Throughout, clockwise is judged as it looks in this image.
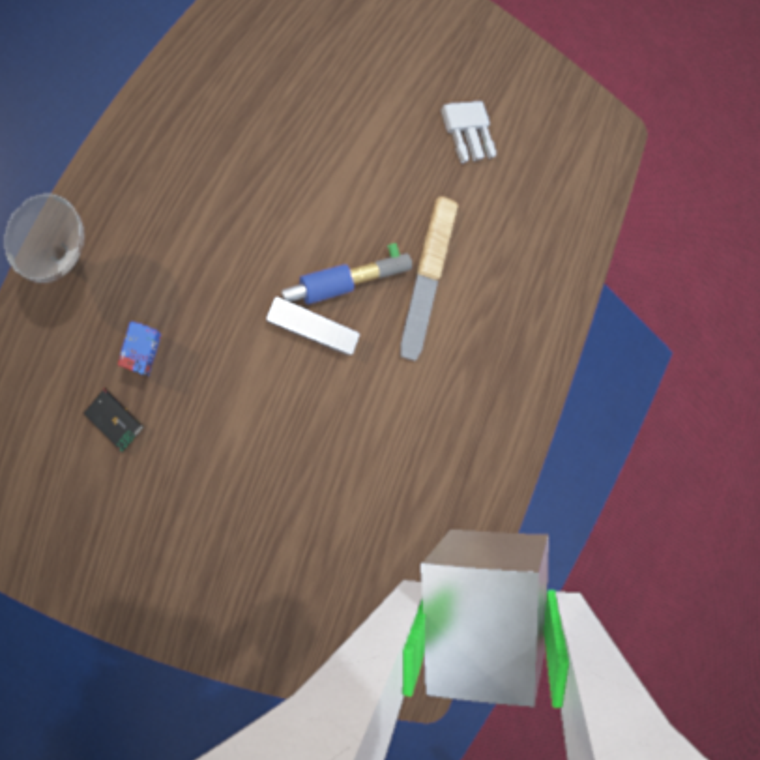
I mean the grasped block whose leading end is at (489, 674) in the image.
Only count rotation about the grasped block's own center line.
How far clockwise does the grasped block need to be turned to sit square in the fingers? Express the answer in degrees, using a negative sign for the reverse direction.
-9
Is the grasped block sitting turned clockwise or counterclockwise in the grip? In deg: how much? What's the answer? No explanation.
clockwise, 9 degrees
